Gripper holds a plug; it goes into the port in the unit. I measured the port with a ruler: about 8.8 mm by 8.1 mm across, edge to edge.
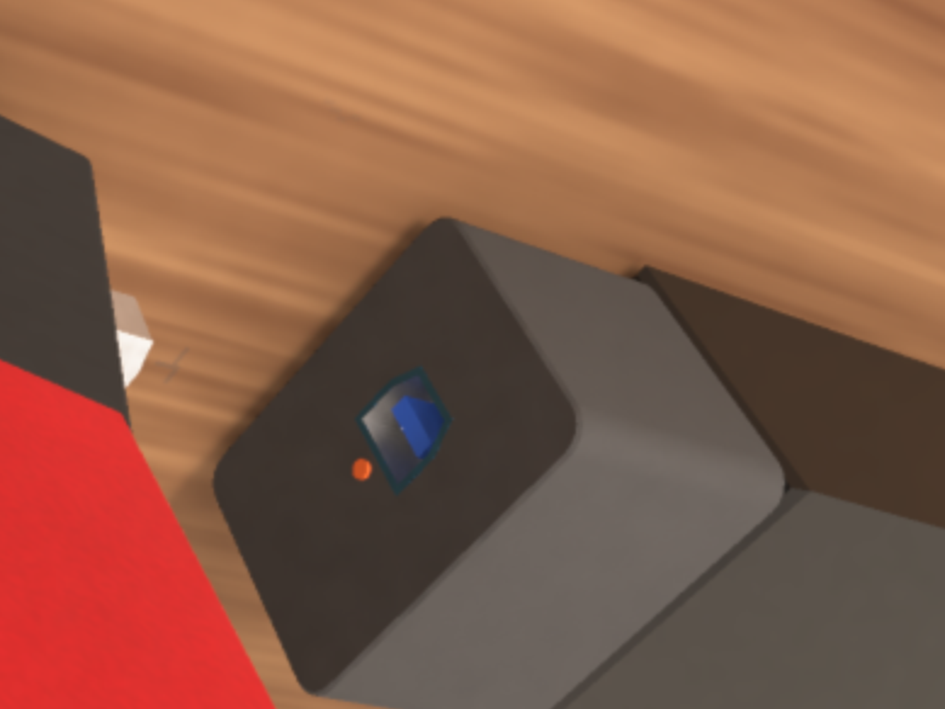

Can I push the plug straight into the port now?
Yes. It's lined up and straight, so guide it straight in.
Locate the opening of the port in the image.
[405, 424]
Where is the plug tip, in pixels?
[122, 347]
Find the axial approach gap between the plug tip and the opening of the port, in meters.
0.0358 m
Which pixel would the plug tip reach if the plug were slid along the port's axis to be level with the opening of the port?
[407, 423]
